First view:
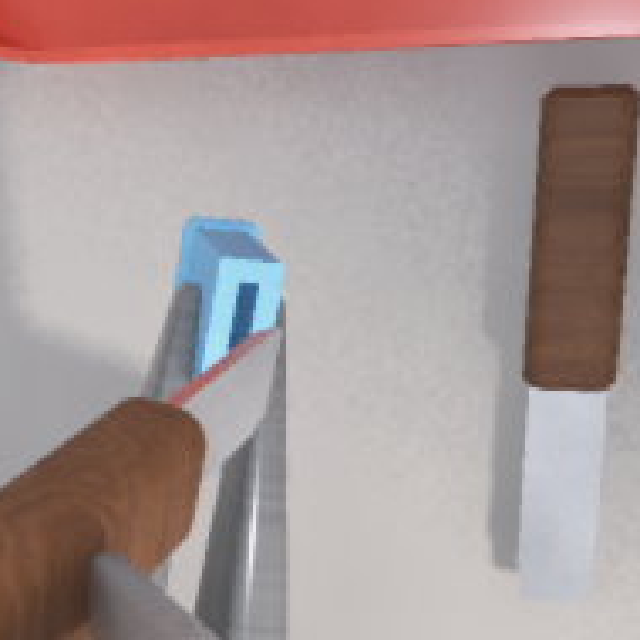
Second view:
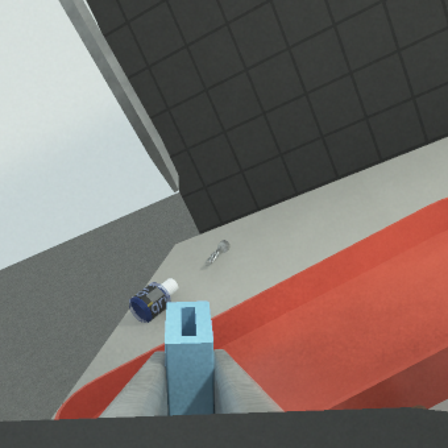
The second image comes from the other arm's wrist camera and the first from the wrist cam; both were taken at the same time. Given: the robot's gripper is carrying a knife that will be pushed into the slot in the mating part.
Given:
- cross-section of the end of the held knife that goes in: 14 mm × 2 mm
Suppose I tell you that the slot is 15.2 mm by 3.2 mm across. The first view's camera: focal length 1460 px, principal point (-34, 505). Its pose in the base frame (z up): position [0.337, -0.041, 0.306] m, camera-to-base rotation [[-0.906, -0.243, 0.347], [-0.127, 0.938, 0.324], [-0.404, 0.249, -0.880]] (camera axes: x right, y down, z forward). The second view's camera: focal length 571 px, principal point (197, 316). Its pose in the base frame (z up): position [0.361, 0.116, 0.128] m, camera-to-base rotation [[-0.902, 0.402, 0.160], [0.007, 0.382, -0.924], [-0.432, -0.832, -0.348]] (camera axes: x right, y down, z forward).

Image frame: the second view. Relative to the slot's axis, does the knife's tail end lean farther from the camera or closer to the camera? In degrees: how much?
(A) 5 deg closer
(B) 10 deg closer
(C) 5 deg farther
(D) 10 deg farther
A

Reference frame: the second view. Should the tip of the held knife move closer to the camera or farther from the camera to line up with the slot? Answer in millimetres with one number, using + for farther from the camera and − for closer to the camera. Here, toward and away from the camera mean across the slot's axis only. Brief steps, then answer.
The second view: tip at (176, 183), slot at (188, 320)
The first view: tip at (270, 368), slot at (240, 331)
Let g be the gap along the axis, d the offset away from the second view's camera, and s the offset to the right in the second view
s ≈ -1.5 mm
In the second view it looks 27.6 mm out along the axis: 0.91 g + 0.41 d = 27.6
In the first view it looks 6.5 mm out along the axis: 0.3 g - 0.68 d + 0.67 s = 6.5
Solving: g = 29.4 mm, d = 2.0 mm
=> -2.0

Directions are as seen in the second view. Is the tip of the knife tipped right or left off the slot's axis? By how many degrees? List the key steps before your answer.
Tip at (176, 183)
30 mm back along its center line: (92, 36)
If it were straight, that would be at (170, 13)
The difference has a component of 78.0 px left
At about 5.63 px/mm, that's 78.0 / 5.63 = 13.9 mm
Its tail end leans asin(13.9 / 30) = 28° that way, so its tip points right
=> 28 deg right

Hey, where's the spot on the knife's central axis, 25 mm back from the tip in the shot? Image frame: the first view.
(210, 421)

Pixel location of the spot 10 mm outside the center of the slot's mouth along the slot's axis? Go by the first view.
(252, 347)

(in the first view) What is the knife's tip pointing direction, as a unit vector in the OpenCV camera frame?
[0.46, -0.33, 0.82]

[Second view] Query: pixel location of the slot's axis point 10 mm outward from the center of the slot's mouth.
(187, 277)

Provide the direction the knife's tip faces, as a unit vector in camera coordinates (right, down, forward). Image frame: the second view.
[0.48, 0.76, 0.43]

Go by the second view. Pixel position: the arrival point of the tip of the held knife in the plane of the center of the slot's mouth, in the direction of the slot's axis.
(181, 317)

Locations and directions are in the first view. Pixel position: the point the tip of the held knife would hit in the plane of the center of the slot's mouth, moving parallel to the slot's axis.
(233, 318)

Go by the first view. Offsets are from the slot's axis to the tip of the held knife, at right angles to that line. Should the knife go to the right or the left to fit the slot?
It should go to the right.

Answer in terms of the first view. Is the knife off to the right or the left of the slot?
It's off to the left.
